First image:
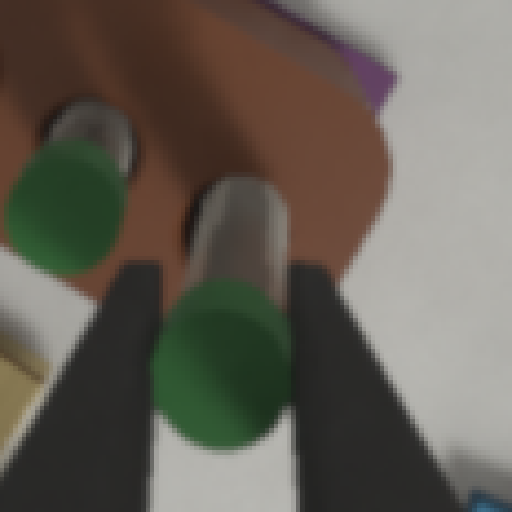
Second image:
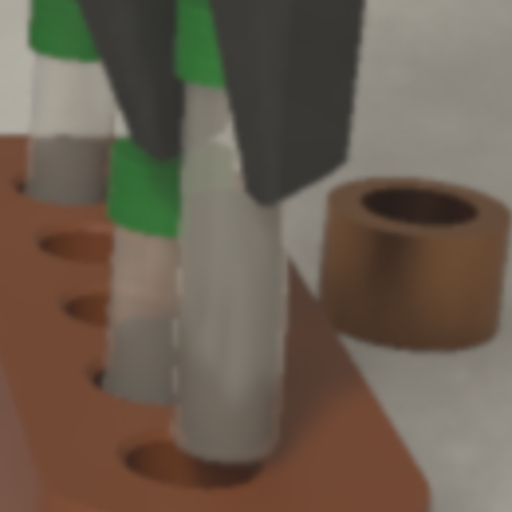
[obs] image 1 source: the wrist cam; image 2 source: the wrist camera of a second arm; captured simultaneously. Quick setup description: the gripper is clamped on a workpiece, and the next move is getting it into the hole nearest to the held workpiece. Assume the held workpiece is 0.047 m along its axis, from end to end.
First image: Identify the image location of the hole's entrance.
[230, 235]
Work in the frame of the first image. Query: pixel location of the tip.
[244, 216]
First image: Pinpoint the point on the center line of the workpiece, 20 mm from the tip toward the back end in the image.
[236, 273]
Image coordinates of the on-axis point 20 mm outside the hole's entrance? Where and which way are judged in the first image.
[231, 294]
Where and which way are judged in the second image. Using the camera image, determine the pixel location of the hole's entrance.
[189, 458]
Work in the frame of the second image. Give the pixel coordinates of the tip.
[224, 445]
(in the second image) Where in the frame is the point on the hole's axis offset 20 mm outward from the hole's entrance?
[205, 276]
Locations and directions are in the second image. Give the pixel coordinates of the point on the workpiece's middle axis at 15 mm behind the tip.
[231, 305]
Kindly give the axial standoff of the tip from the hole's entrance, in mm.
2
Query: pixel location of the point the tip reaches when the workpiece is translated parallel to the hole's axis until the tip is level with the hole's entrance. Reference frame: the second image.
[223, 459]
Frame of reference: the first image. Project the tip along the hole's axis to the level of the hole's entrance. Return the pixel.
[244, 212]
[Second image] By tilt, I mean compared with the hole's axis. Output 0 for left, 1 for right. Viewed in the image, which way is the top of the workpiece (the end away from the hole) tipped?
0
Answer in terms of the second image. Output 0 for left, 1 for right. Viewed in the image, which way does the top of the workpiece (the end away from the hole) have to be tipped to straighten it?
1
